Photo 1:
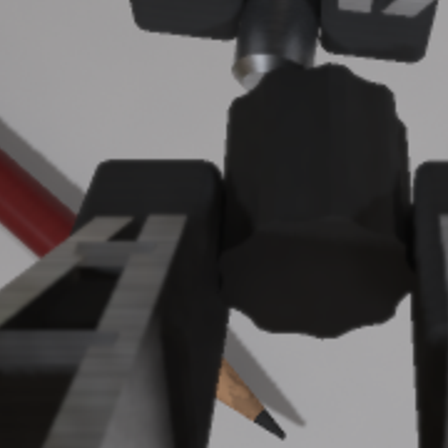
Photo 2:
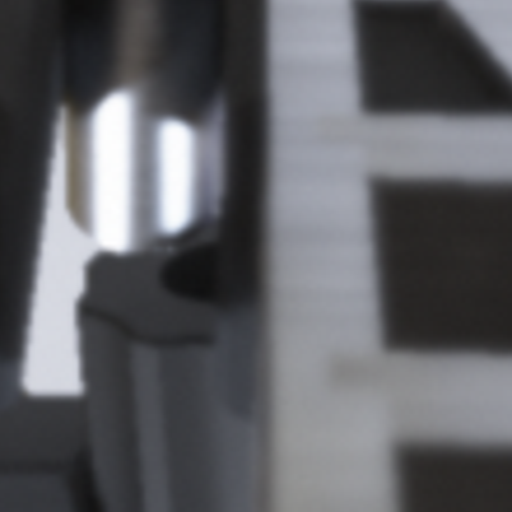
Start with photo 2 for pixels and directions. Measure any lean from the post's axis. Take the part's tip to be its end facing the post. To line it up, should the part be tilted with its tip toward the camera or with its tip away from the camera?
Tilt it 18° with its tip toward the camera.
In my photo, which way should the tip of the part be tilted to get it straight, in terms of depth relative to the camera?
Toward the camera
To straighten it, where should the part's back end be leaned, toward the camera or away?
It should be leaned away from the camera.
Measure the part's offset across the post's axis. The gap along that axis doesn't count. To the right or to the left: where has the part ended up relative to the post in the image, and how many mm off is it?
To the right, 4.5 mm
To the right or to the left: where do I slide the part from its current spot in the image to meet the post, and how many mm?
To the left, 4.5 mm
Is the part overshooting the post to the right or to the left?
right
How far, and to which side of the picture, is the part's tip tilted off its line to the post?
5° to the left
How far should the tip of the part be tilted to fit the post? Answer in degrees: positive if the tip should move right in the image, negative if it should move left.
+5°
